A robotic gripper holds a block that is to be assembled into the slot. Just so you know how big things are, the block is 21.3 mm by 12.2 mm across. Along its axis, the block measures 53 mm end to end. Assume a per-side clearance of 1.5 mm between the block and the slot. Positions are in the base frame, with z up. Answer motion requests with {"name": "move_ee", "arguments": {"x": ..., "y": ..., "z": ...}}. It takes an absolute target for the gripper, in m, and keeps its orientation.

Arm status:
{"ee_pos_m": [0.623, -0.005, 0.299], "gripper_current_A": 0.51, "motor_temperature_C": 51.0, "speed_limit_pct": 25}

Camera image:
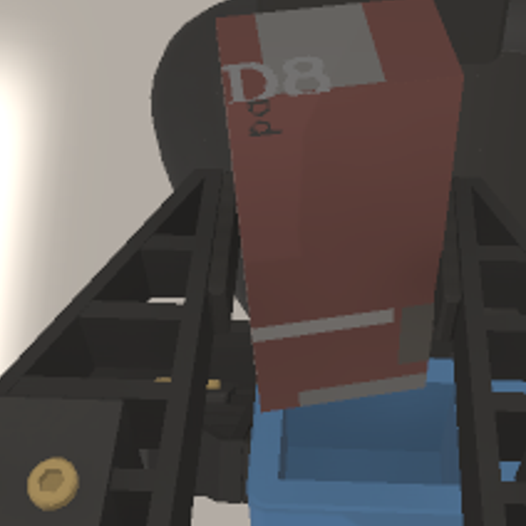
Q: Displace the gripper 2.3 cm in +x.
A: {"name": "move_ee", "arguments": {"x": 0.646, "y": -0.005, "z": 0.299}}

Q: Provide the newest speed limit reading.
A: 25%
